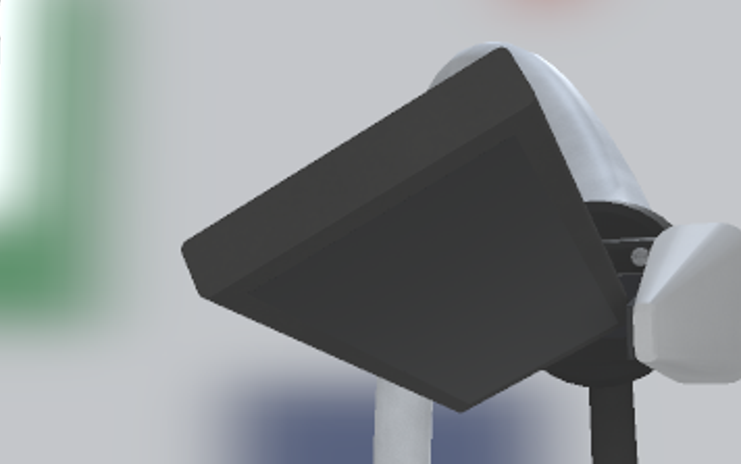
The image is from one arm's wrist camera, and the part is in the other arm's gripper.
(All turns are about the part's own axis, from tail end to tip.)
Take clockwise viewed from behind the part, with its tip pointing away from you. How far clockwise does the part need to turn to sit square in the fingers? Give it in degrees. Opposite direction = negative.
-28.3
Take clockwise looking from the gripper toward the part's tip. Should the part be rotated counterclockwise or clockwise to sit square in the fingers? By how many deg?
Counterclockwise, 28.3 deg
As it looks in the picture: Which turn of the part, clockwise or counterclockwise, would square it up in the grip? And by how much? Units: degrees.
Clockwise, 28.3 deg
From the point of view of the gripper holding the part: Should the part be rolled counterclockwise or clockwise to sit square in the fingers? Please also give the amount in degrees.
Counterclockwise, 28.3 deg
